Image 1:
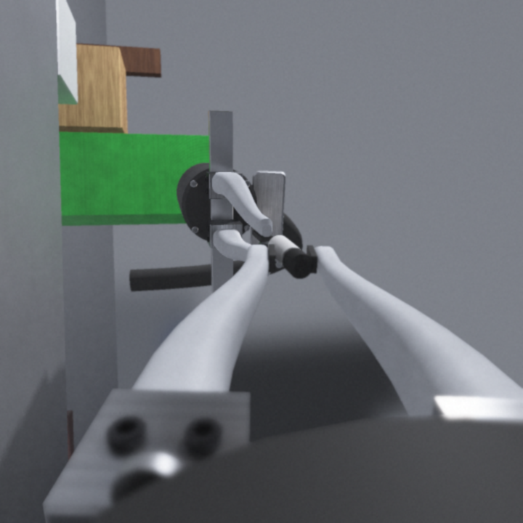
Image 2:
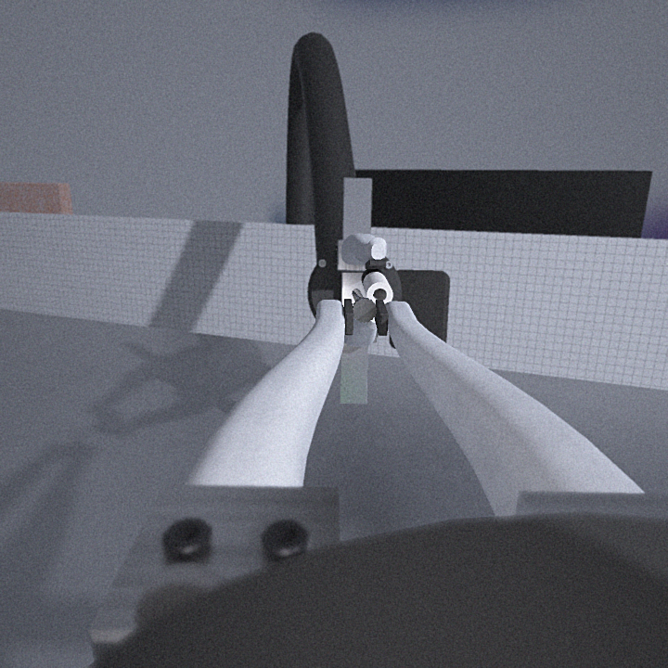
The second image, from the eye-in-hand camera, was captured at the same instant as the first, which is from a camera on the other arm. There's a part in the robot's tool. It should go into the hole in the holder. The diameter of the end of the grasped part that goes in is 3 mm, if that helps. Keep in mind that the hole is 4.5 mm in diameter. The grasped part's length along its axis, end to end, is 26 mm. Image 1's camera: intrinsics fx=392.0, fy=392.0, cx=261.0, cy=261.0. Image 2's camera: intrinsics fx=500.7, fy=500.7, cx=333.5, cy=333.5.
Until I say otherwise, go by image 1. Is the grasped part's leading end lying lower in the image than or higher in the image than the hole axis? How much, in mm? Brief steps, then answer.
Tip at (279, 264), hole at (278, 246)
Gap along the axis ≈ 0.2 mm
Pushed straight in, it lands at (279, 265)
Its miss has a component of 19.1 px toward the bottom of the picture
Scale that way ≈ 2.36 px/mm
Offset = 19.1 / 2.36 = 8.1 mm
Final answer: lower, 8.1 mm
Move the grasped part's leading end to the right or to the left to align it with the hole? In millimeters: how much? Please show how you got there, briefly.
Tip at (279, 264), hole at (278, 246)
Gap along the axis ≈ 0.2 mm
Pushed straight in, it lands at (279, 265)
Its miss has a component of 1.3 px to the right
Scale that way ≈ 2.37 px/mm
Offset = 1.3 / 2.37 = 0.5 mm
Final answer: left, 0.5 mm
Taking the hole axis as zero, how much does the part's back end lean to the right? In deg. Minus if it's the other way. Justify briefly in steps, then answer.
Tip at (279, 264)
20 mm back along its center line: (268, 250)
If it were straight, that would be at (266, 251)
The difference has a component of 1.7 px to the right
At about 2.12 px/mm, that's 1.7 / 2.12 = 0.8 mm
Its back end leans asin(0.8 / 20) = 2° that way, so its tip points to the left
Final answer: +2
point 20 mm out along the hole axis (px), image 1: (265, 234)
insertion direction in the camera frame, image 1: [0.25, 0.30, -0.92]
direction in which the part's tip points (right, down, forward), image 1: [0.21, 0.33, -0.92]
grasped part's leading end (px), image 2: (356, 292)
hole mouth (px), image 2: (379, 295)
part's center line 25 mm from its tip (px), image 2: (364, 309)
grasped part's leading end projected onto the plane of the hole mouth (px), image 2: (356, 292)
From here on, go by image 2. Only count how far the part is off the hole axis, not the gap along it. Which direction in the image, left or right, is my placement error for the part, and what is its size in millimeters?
Left, 8.1 mm
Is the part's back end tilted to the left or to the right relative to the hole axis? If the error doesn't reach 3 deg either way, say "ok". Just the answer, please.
ok
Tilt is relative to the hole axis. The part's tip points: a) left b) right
a
